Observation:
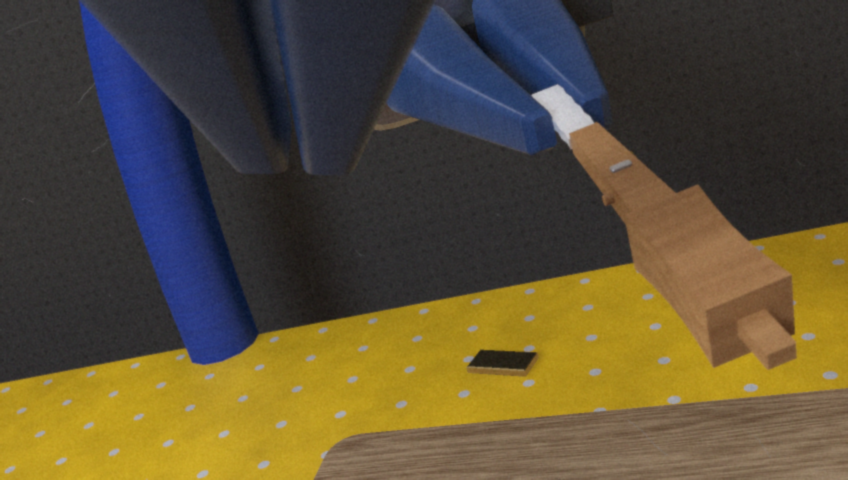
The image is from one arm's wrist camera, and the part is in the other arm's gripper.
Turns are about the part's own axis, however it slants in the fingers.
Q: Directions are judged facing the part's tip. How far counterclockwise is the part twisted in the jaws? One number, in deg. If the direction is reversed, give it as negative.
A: +5
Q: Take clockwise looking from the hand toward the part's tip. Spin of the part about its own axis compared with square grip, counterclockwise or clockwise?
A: clockwise
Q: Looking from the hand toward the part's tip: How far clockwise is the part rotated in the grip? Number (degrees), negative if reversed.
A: +5
